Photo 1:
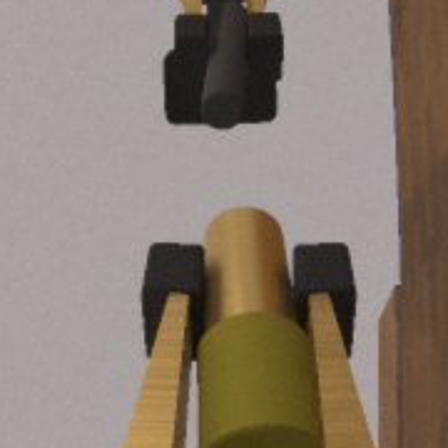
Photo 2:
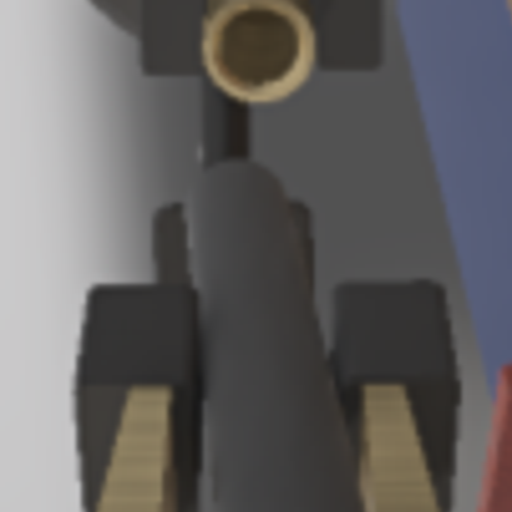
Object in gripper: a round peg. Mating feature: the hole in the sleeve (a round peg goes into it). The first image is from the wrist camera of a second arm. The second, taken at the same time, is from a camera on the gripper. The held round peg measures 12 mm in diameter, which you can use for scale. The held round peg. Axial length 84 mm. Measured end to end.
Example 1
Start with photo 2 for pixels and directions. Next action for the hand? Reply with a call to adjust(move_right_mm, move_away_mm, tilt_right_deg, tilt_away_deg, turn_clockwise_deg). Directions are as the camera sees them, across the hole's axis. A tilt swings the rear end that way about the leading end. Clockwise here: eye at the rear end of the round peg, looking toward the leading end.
adjust(2.7, -0.2, -4, 0, 0)
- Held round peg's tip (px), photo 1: x=221, y=112
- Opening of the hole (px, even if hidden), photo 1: x=243, y=240
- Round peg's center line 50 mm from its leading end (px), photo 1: x=229, y=48
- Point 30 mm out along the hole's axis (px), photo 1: x=237, y=172
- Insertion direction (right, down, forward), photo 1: [0.06, 0.41, -0.91]
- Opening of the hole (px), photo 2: x=259, y=48
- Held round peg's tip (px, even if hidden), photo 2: x=236, y=205
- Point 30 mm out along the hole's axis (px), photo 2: x=259, y=110
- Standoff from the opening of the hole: 64.8 mm
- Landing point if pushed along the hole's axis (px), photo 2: x=241, y=49
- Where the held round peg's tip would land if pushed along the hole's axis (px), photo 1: x=230, y=240
